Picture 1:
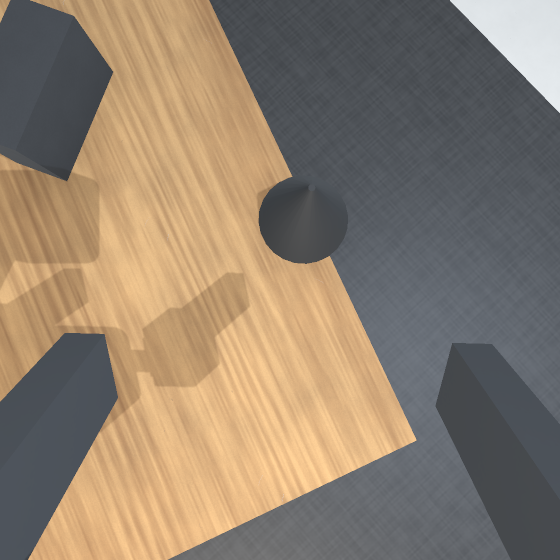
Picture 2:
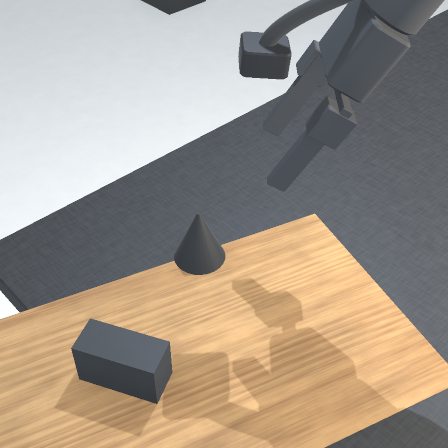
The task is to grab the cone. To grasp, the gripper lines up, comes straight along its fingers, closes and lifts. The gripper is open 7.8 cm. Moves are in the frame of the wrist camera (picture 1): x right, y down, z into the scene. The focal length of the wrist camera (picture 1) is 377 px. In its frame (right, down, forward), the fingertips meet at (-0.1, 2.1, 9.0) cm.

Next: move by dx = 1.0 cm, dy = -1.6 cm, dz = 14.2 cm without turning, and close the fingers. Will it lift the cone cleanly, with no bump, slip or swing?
No.

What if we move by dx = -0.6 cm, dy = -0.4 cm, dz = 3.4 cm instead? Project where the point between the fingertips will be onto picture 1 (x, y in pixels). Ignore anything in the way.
(259, 332)
